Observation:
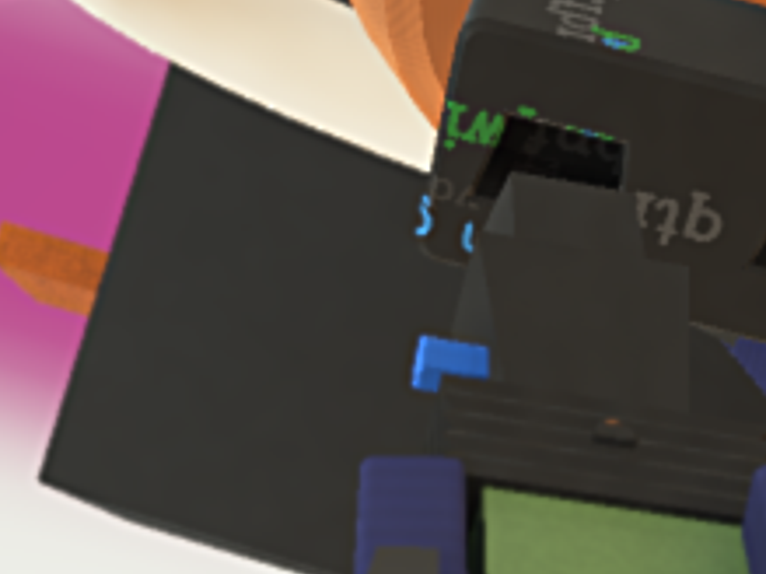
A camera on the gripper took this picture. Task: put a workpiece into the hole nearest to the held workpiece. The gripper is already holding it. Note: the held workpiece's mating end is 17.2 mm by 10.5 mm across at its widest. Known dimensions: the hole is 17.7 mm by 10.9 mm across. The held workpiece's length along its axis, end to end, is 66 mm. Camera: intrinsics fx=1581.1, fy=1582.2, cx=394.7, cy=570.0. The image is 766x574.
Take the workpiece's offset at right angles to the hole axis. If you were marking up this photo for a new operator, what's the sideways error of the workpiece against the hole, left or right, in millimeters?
Right, 1.8 mm

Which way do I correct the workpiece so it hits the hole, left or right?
left

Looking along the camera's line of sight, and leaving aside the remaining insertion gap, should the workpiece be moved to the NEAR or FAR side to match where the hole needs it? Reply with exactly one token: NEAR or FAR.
FAR

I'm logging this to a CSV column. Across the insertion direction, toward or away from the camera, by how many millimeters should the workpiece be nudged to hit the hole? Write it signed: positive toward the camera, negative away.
-3.8

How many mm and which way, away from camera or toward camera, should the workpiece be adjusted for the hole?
3.8 mm away from the camera.

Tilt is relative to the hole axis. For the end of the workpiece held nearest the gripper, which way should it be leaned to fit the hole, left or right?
left

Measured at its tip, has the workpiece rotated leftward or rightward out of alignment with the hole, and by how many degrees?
Leftward, 10°

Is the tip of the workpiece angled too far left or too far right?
Too far left
